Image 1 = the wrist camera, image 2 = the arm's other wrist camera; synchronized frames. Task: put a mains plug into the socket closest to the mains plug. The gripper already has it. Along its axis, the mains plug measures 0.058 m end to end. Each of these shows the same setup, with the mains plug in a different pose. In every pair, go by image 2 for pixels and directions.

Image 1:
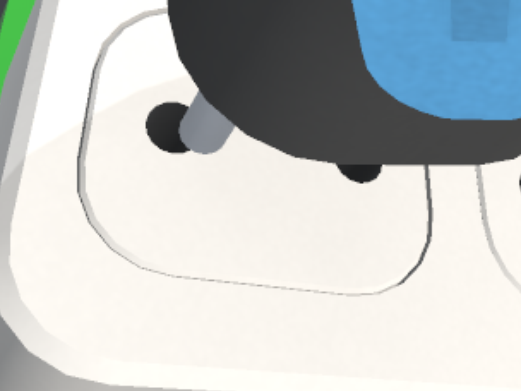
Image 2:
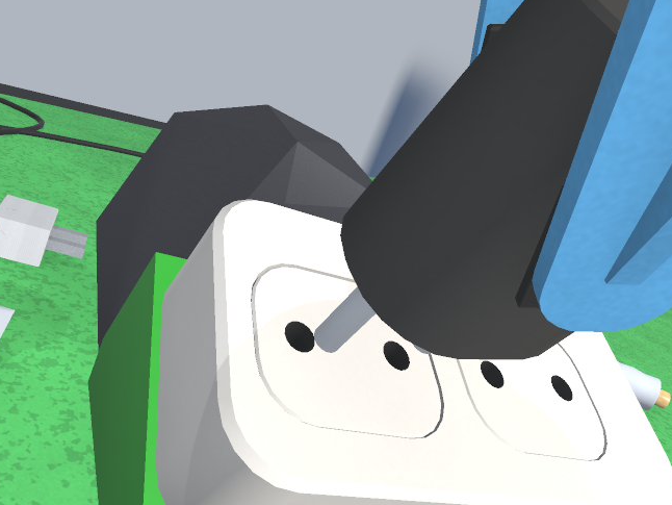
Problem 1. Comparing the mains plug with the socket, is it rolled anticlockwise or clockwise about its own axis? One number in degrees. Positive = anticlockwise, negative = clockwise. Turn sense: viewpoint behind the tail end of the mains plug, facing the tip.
8.5
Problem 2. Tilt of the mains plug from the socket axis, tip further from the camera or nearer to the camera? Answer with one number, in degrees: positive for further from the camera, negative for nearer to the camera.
1.1
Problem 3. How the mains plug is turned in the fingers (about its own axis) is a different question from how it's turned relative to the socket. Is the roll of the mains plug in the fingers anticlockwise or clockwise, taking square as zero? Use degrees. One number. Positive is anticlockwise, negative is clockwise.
17.4
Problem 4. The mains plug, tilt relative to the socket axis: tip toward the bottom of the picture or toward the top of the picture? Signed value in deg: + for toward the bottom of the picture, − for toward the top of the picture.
0.9
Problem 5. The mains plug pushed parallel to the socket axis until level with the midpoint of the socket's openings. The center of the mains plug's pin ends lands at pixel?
[358, 356]
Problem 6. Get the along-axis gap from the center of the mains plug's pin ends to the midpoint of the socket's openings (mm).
5

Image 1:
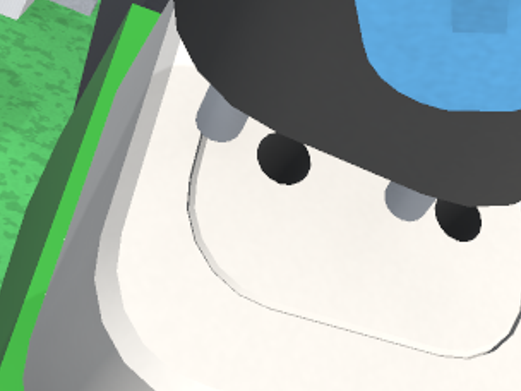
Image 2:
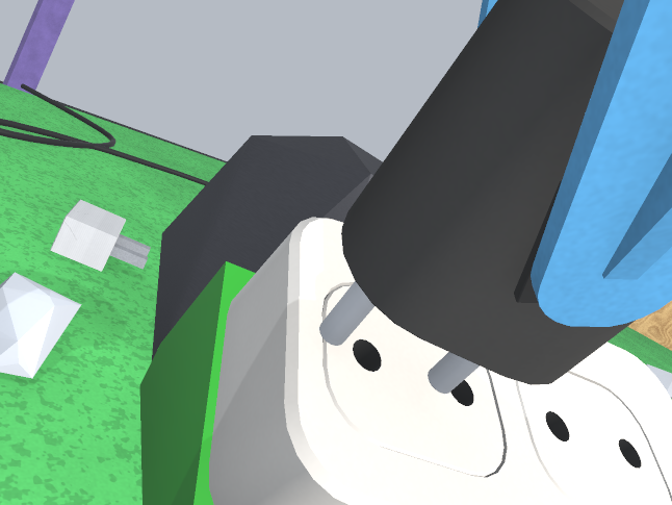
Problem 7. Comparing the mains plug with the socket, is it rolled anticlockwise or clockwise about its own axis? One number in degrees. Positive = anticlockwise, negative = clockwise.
-9.2
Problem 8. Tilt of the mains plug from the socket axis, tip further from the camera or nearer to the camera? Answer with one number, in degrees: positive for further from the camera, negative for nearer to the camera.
2.1
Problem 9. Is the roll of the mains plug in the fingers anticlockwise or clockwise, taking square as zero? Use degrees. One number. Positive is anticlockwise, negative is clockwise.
-9.0
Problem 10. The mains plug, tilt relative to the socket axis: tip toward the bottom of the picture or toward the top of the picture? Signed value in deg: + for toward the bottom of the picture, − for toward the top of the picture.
6.0
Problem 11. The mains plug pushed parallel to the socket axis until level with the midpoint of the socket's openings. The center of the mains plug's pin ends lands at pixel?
[379, 363]
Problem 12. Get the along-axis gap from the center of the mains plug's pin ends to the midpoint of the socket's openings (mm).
1

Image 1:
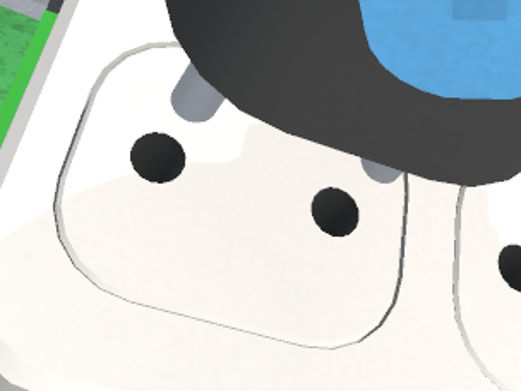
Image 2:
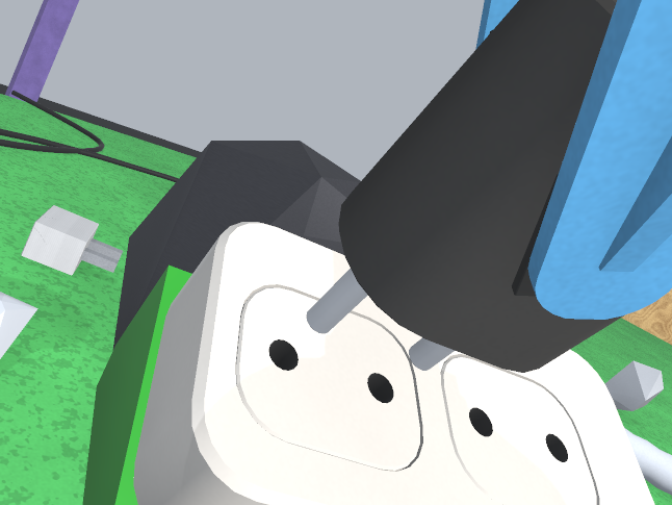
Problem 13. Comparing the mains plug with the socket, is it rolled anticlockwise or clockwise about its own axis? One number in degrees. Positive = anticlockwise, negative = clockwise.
0.0
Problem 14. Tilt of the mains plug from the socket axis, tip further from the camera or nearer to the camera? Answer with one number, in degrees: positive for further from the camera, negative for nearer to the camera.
0.0
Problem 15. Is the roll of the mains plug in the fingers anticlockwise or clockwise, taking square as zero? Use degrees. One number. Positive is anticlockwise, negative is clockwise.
0.0
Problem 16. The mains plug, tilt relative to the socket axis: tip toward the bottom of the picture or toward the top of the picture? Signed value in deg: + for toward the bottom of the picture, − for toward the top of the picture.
0.0
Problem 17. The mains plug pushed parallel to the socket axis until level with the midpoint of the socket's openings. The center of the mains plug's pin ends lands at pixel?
[333, 371]
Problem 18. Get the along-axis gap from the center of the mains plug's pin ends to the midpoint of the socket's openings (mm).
10
